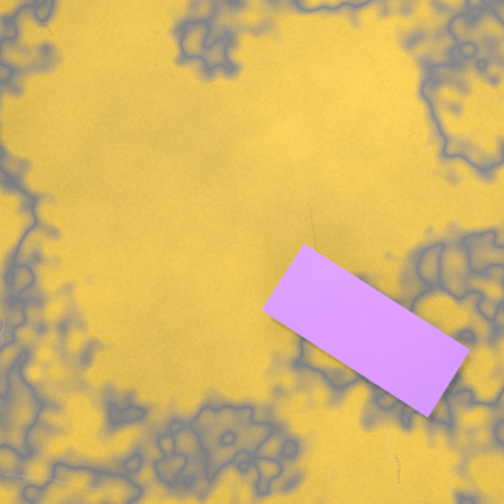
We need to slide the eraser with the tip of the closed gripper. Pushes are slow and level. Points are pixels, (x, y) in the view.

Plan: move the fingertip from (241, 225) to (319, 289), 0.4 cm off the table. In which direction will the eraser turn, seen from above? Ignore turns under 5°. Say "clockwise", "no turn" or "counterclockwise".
no turn

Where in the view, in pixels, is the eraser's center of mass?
(365, 328)

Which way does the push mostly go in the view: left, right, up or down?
right
